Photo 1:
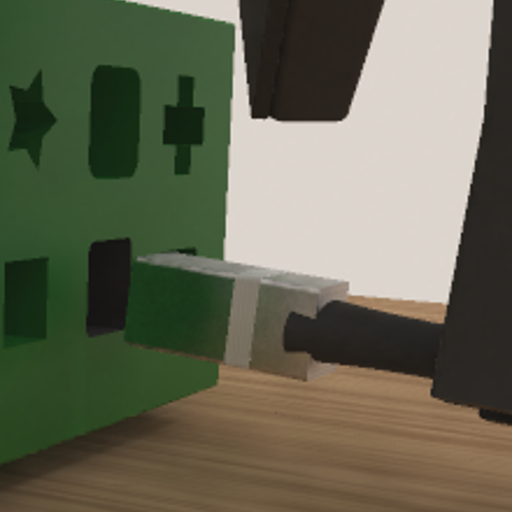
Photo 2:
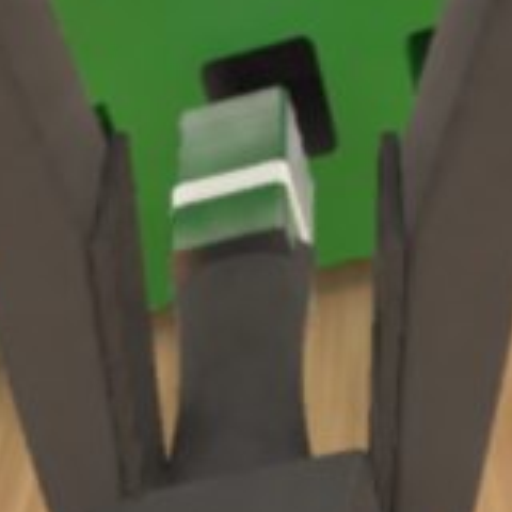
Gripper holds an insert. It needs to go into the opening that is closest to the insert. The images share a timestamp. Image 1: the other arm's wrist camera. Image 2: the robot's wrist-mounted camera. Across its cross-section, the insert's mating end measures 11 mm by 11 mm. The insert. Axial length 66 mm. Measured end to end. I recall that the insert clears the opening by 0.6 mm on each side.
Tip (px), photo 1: x=146, y=296
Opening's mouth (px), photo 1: x=109, y=286
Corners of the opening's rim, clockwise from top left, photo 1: x=89, y=242, x=132, y=237, x=128, y=328, x=85, y=339
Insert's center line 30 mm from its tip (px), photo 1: x=380, y=340
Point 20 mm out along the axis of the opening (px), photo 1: x=256, y=300
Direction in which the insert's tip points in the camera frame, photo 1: [-0.87, -0.19, 0.46]
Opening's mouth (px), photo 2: x=270, y=109
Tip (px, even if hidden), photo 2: x=247, y=149
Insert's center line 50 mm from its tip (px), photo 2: x=237, y=492
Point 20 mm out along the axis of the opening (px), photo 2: x=265, y=204
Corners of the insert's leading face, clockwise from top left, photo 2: x=181, y=112, x=283, y=85, x=310, y=183, x=214, y=207
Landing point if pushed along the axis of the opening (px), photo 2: x=249, y=120
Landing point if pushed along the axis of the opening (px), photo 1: x=100, y=292

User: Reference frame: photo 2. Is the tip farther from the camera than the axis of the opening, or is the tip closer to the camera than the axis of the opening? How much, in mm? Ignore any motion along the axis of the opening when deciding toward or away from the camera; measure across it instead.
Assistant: Farther, 1.3 mm

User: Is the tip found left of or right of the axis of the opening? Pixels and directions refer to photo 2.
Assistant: Left

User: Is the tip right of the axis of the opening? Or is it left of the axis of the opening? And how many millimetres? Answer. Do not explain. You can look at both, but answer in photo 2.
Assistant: Left, 2.1 mm

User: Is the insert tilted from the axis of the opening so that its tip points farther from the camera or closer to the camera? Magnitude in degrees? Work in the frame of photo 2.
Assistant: Closer, 5 degrees

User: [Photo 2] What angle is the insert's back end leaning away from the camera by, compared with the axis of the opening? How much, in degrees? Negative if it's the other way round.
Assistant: 5

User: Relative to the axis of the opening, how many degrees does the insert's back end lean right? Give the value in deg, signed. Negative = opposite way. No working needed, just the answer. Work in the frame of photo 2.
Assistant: 1

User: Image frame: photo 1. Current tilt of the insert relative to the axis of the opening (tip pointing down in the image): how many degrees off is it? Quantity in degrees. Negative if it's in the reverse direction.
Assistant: -5
